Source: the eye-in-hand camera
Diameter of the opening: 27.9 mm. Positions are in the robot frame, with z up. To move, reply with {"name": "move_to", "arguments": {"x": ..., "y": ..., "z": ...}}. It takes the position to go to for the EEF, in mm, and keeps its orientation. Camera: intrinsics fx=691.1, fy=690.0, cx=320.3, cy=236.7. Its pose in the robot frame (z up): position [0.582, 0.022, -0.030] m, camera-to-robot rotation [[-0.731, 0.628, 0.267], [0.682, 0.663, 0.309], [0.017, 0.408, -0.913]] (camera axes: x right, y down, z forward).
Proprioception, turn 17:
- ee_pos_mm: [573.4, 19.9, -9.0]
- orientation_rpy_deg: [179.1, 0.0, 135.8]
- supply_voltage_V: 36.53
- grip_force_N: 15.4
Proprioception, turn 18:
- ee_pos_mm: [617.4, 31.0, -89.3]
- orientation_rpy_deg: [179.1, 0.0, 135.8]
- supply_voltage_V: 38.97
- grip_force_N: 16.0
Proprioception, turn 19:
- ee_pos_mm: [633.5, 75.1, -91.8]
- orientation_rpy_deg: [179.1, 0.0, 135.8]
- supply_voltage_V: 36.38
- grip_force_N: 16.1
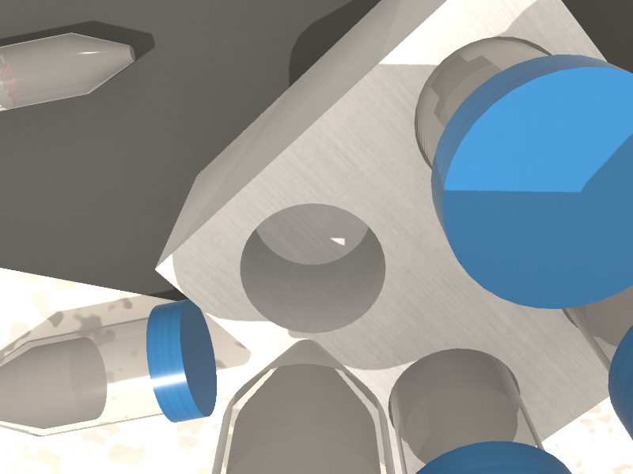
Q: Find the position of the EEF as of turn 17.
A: [573.4, 19.9, -9.0]

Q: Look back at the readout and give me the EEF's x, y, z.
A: [633.5, 75.1, -91.8]

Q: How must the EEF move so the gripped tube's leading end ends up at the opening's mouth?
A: {"name": "move_to", "arguments": {"x": 622.9, "y": 65.6, "z": -98.9}}
